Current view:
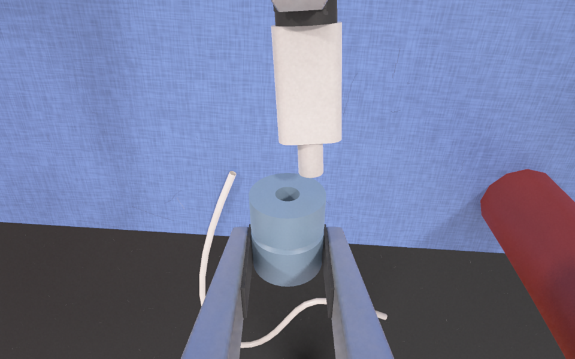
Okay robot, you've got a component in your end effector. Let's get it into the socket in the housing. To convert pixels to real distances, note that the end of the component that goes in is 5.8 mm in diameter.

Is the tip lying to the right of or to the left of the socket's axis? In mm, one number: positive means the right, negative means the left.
5.5

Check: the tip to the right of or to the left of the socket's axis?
right

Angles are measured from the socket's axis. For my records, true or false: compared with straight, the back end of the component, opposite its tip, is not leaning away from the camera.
False

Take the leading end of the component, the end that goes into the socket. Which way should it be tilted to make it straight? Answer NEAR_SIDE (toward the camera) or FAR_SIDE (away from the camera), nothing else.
FAR_SIDE

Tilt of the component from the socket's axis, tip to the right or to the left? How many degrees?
right, 3°

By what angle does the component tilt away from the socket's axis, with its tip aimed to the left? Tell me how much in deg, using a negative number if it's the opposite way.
-3
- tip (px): (311, 173)
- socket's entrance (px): (287, 193)
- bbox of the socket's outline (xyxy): [275, 186, 299, 201]
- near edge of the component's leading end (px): (311, 178)
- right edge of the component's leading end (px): (323, 172)
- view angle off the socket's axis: 54°
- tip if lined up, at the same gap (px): (287, 172)
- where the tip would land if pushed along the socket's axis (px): (310, 194)
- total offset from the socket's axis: 5.5 mm
